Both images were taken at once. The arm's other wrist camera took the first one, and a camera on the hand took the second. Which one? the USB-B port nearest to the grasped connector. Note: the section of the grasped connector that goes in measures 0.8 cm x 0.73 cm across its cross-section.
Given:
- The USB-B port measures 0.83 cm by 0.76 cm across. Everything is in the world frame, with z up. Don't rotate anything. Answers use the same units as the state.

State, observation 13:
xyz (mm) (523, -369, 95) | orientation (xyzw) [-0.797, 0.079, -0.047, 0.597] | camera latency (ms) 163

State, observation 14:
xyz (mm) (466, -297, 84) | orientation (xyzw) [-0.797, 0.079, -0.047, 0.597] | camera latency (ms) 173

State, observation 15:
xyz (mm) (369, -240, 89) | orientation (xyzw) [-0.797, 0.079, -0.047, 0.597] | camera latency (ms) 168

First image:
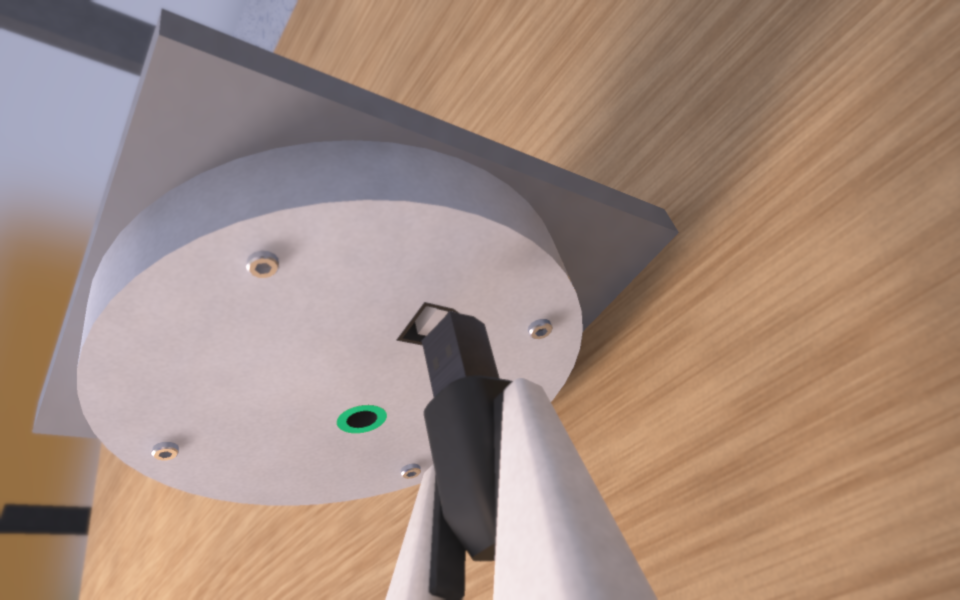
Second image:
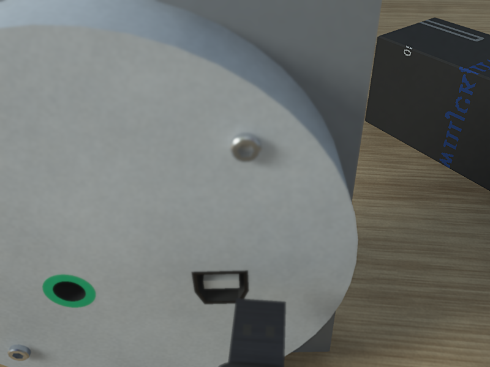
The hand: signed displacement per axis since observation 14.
(-97, 57, 5)
